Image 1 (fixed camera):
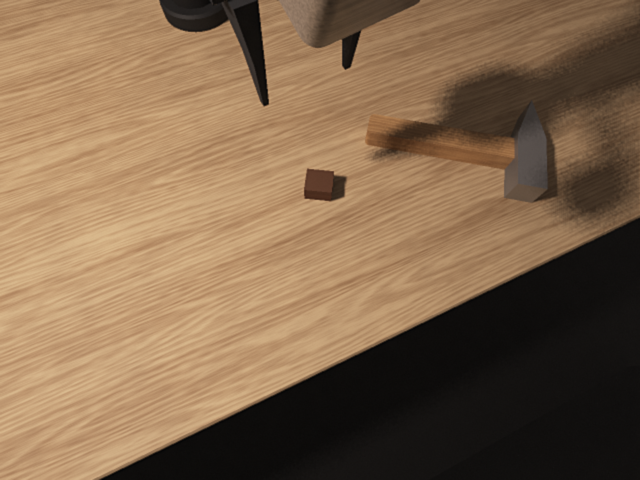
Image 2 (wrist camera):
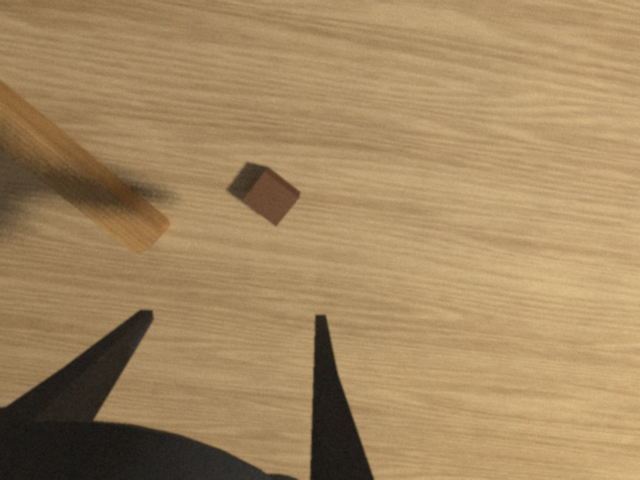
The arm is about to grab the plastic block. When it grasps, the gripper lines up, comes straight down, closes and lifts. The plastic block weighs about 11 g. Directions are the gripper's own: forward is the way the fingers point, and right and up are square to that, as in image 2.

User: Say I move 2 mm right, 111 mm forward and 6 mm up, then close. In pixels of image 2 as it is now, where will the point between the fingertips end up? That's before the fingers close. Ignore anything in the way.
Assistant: [273, 218]

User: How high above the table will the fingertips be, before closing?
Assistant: 7 mm

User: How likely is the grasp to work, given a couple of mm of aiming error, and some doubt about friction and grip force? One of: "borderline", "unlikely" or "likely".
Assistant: unlikely
